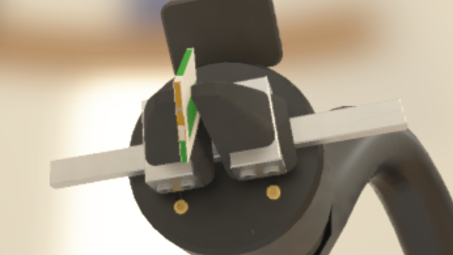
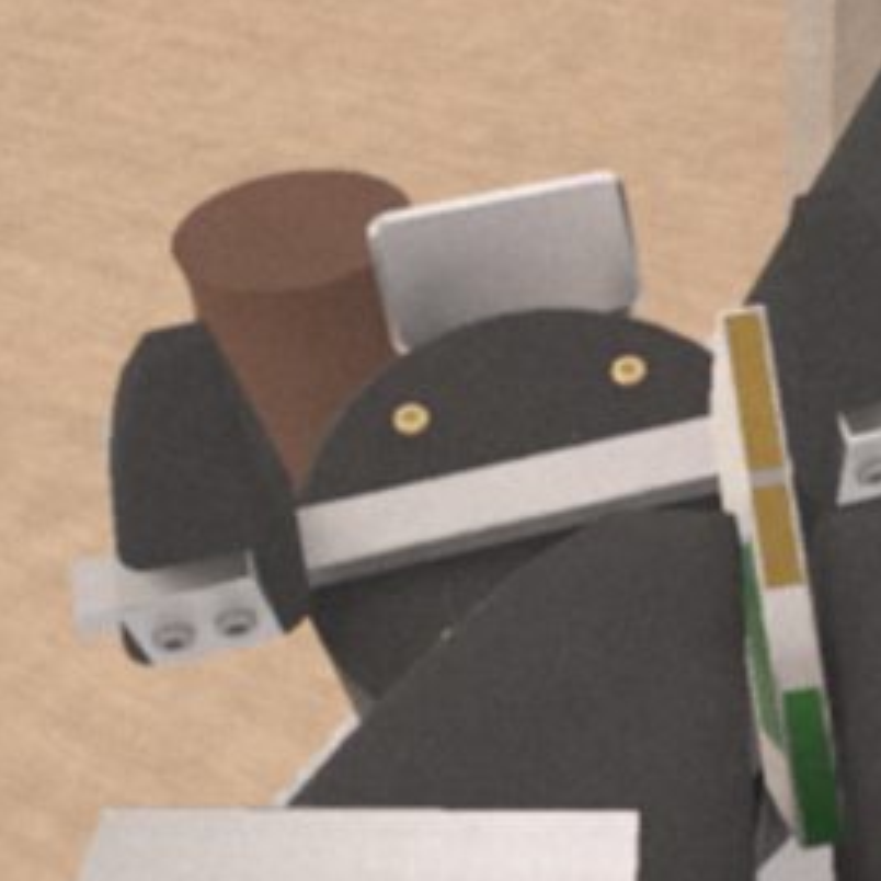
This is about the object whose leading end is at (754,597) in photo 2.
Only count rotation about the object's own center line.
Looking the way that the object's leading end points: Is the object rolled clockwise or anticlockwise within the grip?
anticlockwise

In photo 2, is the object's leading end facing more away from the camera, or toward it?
away
